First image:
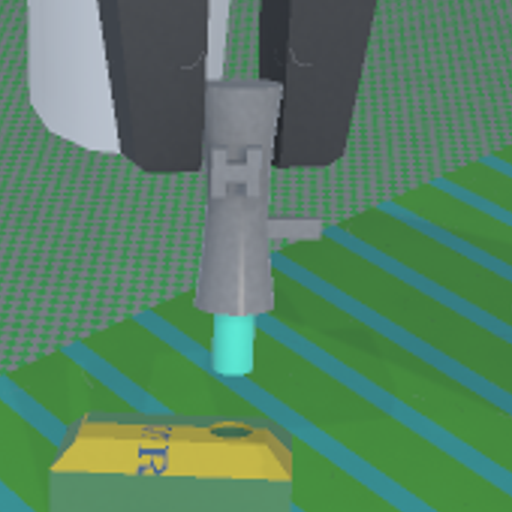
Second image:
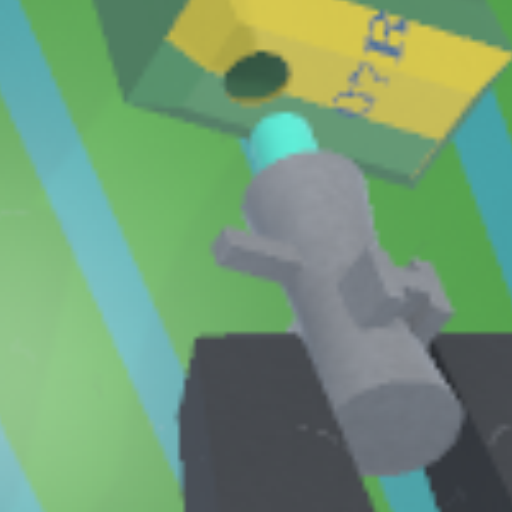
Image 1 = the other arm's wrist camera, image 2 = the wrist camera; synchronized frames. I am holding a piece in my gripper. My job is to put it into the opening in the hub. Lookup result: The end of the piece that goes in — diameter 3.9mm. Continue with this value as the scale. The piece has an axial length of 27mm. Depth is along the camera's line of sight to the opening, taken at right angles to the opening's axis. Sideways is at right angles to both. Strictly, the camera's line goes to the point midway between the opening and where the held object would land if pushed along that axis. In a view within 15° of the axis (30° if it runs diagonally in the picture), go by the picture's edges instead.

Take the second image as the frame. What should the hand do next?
It's lined up and straight, so guide it straight in.
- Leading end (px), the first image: [232, 369]
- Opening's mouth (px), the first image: [230, 429]
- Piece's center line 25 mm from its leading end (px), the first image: [239, 102]
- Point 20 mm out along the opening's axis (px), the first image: [236, 226]
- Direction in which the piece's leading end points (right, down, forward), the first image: [0.00, 0.93, 0.36]
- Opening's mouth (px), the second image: [257, 78]
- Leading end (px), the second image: [279, 135]
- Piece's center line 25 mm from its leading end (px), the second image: [385, 409]
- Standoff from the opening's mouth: 6.2 mm
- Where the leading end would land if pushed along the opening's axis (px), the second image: [257, 78]
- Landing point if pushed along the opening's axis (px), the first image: [230, 429]
